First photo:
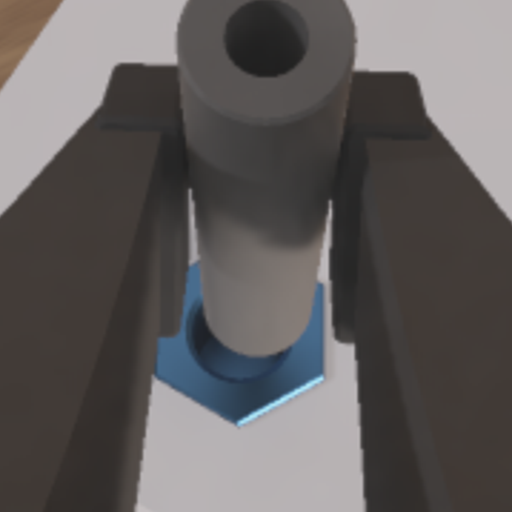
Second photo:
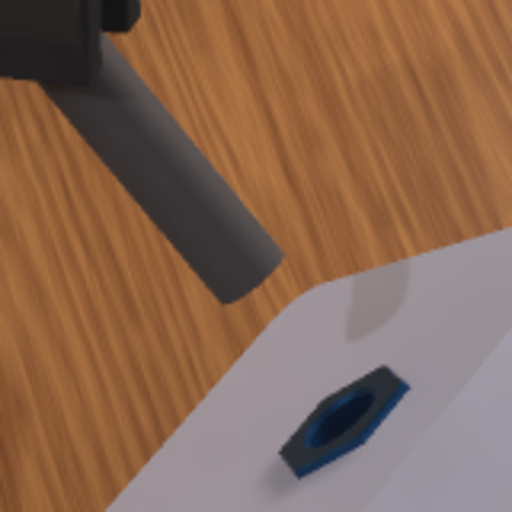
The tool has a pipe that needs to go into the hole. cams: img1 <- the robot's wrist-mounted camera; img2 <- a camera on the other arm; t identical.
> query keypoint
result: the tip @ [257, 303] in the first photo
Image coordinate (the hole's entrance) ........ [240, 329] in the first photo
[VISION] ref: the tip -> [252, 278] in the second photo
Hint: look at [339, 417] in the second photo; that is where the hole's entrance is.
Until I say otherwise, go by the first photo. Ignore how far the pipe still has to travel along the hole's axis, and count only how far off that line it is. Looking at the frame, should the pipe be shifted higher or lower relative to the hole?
Higher
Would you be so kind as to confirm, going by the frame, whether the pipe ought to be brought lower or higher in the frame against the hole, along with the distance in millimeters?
Higher, 3 mm
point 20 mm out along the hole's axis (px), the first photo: [239, 295]
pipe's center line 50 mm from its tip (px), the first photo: [262, 172]
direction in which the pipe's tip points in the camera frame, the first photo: [0.00, 0.43, 0.90]
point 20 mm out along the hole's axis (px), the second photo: [263, 325]
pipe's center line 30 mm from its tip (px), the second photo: [132, 133]
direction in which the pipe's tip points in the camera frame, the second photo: [0.64, 0.73, 0.24]
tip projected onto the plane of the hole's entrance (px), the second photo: [355, 402]
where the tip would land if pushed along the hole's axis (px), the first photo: [256, 349]
